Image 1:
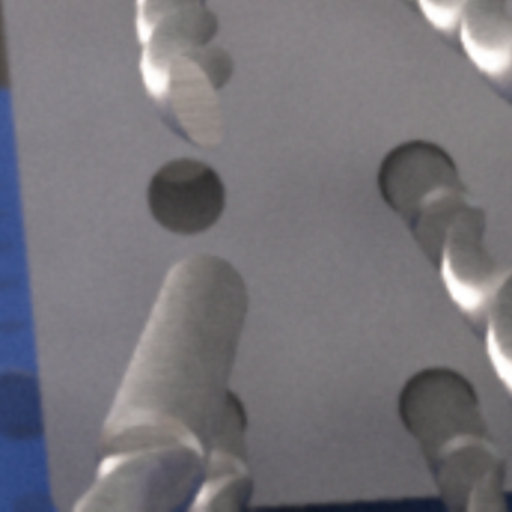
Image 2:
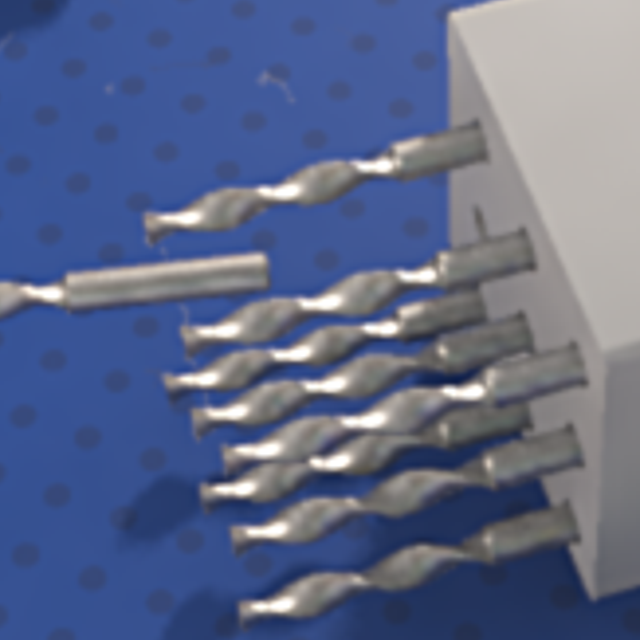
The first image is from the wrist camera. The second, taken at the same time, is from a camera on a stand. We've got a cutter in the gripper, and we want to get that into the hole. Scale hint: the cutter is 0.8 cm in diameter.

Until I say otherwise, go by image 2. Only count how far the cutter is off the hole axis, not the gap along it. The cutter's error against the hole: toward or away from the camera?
Toward
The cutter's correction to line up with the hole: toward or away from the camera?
Away
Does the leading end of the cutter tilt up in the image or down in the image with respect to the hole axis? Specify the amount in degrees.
down, 9°
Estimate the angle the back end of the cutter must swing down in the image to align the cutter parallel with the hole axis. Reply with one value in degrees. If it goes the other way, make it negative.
9
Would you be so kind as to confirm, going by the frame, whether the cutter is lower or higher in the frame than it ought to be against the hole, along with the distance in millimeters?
Higher, 2.2 mm
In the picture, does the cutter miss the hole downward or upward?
It misses upward in the picture.
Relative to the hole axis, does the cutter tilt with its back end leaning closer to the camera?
no
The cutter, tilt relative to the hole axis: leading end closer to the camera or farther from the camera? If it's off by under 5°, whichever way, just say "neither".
neither
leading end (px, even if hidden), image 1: (206, 293)
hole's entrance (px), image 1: (186, 196)
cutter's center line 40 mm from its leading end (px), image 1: (150, 461)
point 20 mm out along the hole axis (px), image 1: (195, 249)
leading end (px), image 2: (268, 272)
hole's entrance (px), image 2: (481, 225)
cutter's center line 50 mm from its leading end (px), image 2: (20, 298)
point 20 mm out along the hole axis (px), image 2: (388, 250)
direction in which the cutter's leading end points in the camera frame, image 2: [0.99, -0.10, 0.09]
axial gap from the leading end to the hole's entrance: 45.3 mm
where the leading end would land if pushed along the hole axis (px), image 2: (481, 214)
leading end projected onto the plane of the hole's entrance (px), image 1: (183, 165)
